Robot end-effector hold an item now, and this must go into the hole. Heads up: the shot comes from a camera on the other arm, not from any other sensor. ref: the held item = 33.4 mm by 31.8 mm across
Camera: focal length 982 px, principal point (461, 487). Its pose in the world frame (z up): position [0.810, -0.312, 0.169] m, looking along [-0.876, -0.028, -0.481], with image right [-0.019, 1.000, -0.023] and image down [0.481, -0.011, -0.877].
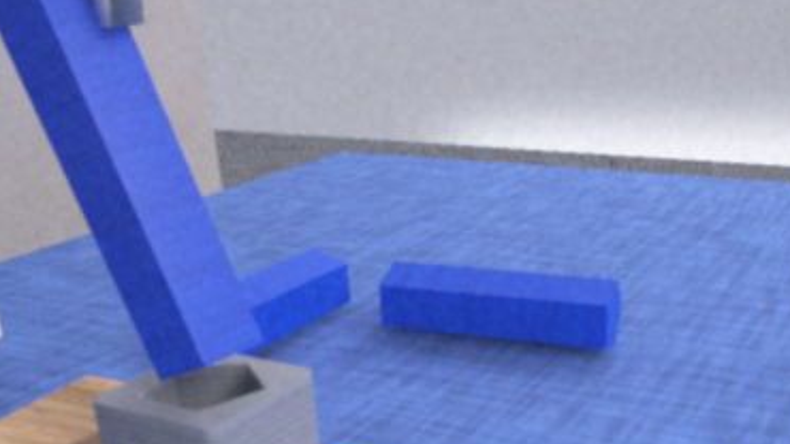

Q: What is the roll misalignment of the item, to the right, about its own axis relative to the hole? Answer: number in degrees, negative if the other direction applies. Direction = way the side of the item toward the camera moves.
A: 0
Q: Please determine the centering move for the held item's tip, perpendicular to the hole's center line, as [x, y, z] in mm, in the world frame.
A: [-2.4, -5.2, 0.0]
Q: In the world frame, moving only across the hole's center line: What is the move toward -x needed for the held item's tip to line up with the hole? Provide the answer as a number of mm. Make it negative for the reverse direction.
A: +2.4
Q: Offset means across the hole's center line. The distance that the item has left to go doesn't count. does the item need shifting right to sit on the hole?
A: no
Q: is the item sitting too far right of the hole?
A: yes
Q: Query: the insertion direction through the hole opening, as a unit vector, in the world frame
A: [0.00, 0.00, -1.00]
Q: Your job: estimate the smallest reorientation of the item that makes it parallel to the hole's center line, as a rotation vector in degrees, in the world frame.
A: [-19, 11, 0]
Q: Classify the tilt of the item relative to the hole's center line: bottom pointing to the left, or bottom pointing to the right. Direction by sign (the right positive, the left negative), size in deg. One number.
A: +15
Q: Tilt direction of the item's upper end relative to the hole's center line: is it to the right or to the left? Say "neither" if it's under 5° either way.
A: left
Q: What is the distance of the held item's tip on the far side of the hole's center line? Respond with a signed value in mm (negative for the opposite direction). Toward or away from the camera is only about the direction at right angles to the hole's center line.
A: -3.8
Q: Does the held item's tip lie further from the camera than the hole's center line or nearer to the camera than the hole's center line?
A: nearer
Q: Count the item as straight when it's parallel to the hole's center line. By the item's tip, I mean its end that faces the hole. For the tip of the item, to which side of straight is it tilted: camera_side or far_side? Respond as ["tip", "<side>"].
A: ["tip", "camera_side"]
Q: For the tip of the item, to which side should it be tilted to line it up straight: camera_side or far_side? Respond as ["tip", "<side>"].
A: ["tip", "far_side"]
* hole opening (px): (204, 384)
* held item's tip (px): (214, 359)
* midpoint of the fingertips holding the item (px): (68, 25)
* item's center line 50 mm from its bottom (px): (143, 199)
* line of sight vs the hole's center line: 68°
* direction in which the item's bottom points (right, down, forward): [0.35, 0.90, 0.27]
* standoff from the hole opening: 9.3 mm
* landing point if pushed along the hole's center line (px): (219, 387)
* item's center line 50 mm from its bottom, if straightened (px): (189, 191)
